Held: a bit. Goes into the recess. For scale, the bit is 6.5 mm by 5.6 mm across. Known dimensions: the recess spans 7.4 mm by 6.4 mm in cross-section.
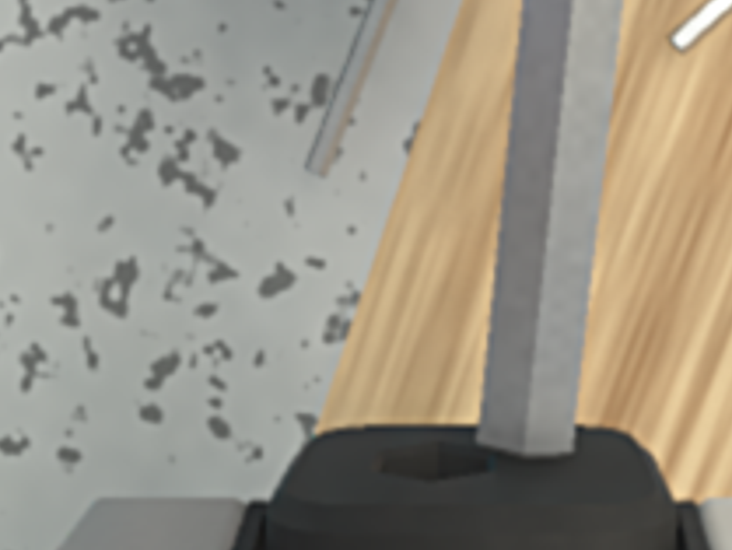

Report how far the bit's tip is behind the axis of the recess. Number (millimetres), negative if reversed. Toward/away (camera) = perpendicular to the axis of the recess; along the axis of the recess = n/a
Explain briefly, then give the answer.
Tip at (523, 446), recess at (434, 460)
Gap along the axis ≈ 0.8 mm
Pushed straight in, it lands at (523, 459)
Its miss has a component of 0.7 px away from the viewer
Scale that way ≈ 4.81 px/mm
Offset = 0.7 / 4.81 = 0.1 mm
So: 0.1
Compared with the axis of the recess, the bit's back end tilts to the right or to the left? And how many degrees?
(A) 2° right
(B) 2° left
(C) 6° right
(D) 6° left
C
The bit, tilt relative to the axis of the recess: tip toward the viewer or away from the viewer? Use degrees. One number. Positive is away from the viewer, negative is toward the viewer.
-2
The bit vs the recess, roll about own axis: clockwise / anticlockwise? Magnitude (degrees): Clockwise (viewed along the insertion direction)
clockwise, 3°
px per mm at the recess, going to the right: 16.7
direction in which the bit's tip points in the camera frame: [-0.10, 0.99, 0.14]
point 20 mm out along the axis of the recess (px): (431, 121)
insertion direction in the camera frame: [0.00, 0.99, 0.17]
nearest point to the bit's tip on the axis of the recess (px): (434, 447)
